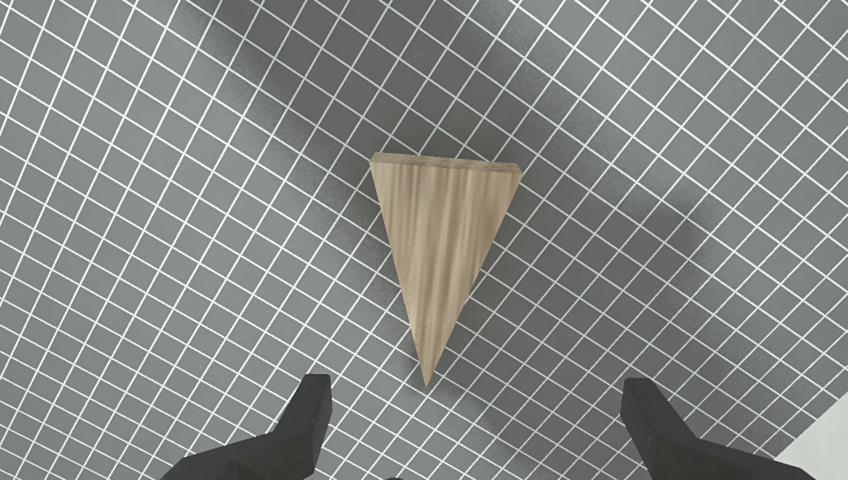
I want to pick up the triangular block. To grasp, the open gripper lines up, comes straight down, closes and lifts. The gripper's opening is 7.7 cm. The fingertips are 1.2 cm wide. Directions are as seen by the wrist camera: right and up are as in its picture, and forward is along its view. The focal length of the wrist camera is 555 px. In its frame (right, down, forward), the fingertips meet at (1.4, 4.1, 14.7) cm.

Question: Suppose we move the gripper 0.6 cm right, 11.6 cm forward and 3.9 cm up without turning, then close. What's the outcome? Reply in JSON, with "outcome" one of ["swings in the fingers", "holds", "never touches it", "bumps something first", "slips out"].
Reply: {"outcome": "holds"}

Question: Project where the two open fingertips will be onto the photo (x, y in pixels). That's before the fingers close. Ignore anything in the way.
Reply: (385, 245) and (547, 246)

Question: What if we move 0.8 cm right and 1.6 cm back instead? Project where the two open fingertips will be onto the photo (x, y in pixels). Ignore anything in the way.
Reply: (354, 412) and (679, 416)

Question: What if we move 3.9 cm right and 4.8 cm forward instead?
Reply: (463, 356) and (684, 359)

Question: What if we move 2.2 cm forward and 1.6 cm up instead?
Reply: (343, 321) and (595, 324)

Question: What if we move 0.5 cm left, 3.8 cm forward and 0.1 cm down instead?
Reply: (335, 366) and (565, 369)
